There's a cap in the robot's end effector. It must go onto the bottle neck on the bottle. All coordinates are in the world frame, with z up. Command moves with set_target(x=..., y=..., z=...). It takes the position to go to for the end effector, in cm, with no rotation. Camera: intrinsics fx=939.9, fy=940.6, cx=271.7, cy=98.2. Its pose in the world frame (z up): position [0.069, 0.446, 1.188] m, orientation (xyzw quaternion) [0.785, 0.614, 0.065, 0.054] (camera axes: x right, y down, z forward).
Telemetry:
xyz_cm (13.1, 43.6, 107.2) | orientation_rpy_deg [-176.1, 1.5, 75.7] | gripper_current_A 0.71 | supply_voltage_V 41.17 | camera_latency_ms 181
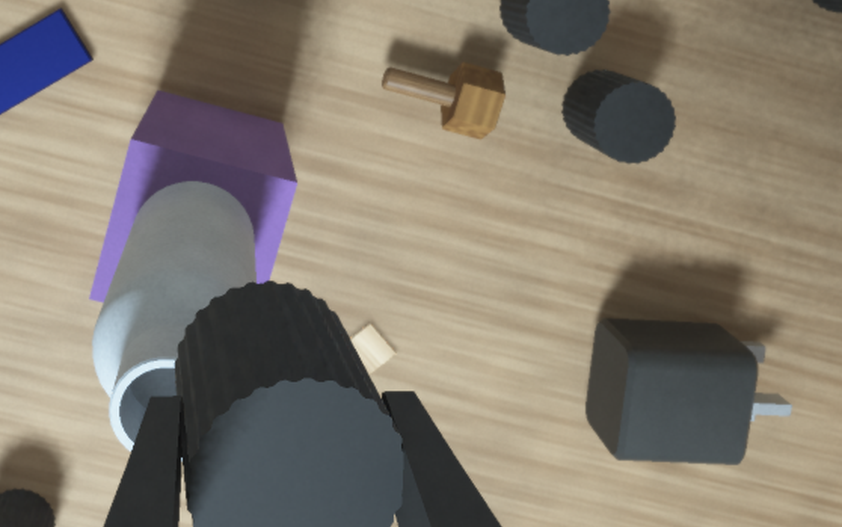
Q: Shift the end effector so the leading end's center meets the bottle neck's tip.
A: set_target(x=14.2, y=41.7, z=105.7)
